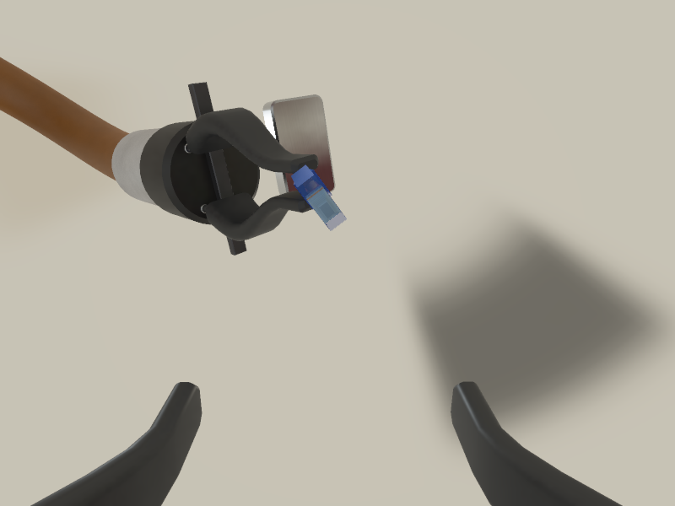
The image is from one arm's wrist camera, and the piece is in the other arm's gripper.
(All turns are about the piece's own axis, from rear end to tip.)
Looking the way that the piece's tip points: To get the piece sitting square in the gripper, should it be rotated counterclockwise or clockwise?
counterclockwise
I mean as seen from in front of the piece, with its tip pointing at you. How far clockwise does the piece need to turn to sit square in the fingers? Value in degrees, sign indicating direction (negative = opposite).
27
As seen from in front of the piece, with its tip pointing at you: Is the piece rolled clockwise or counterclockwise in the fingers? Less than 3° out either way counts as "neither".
counterclockwise
